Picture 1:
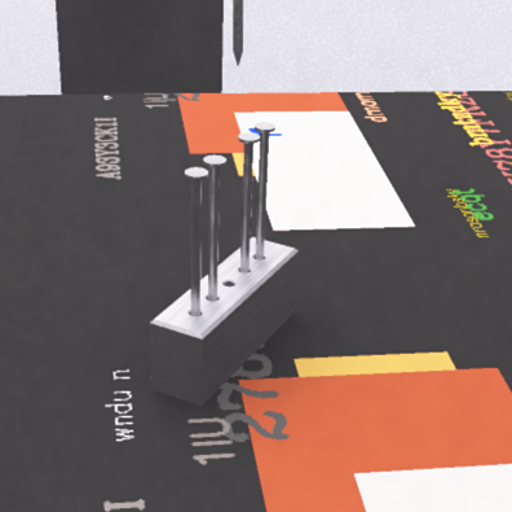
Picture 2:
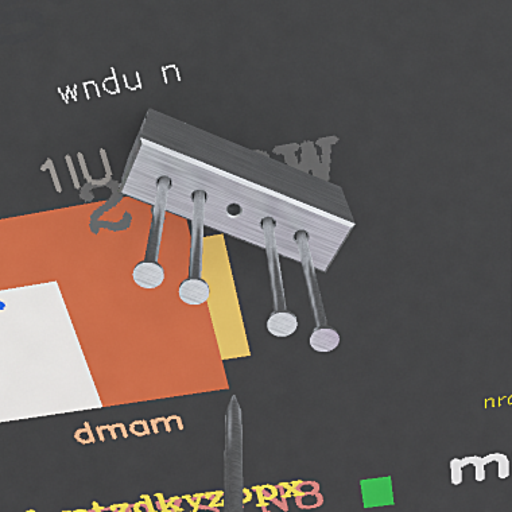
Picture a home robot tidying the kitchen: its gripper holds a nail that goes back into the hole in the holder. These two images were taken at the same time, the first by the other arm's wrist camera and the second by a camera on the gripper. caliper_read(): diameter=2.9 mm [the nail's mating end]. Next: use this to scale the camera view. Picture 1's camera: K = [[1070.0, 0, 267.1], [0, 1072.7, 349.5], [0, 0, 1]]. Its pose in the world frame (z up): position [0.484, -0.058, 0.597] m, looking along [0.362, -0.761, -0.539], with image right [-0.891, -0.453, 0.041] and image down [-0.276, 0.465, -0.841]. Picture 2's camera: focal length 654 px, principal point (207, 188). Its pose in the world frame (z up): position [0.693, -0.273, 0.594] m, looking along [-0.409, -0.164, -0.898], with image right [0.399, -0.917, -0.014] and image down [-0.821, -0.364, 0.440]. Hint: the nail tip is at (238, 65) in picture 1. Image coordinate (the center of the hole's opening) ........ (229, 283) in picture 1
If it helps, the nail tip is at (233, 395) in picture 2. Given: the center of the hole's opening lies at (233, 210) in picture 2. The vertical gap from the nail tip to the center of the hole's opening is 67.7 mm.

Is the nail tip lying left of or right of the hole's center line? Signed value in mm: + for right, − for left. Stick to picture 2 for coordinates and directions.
-2
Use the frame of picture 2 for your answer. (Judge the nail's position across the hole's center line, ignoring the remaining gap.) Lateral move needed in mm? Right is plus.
2 mm
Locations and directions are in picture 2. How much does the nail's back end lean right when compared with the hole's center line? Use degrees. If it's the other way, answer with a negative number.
-1.3
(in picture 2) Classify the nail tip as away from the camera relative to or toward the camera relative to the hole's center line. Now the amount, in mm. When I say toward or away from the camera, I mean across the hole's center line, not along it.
Away, 1 mm
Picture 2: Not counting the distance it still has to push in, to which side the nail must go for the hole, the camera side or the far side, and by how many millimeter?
To the camera side, 1 mm.
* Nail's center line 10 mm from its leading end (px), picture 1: (238, 28)
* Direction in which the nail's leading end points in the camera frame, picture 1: [-0.01, 0.83, 0.56]
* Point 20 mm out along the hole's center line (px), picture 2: (235, 249)
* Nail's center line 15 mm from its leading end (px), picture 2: (233, 463)
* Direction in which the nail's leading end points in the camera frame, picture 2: [0.04, -0.42, 0.91]
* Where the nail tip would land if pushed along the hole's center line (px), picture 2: (228, 213)
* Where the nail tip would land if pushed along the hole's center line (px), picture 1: (232, 285)
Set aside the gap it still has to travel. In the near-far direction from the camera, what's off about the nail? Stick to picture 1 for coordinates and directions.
It's too near the camera.
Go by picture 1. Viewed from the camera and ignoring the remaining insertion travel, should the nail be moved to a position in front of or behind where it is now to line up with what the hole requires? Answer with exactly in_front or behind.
behind
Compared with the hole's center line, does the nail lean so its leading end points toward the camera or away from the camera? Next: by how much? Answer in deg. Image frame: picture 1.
Away, 1.3°
